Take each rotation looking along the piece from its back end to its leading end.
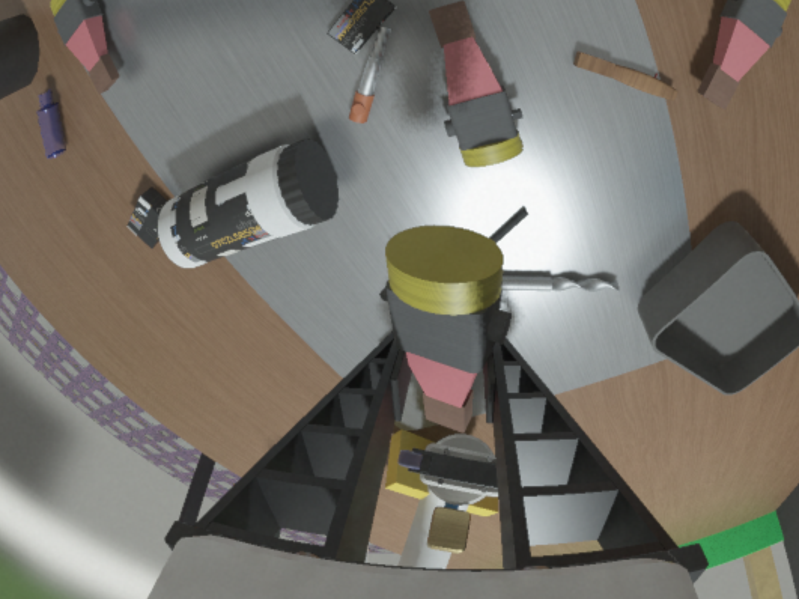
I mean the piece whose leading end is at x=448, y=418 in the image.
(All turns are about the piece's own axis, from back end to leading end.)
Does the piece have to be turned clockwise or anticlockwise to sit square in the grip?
Anticlockwise
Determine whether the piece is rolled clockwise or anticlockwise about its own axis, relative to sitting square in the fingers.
Clockwise
